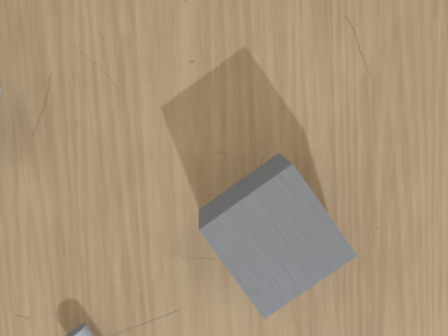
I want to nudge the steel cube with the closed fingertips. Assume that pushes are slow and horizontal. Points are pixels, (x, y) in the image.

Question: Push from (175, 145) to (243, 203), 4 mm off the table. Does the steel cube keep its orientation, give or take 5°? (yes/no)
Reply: yes
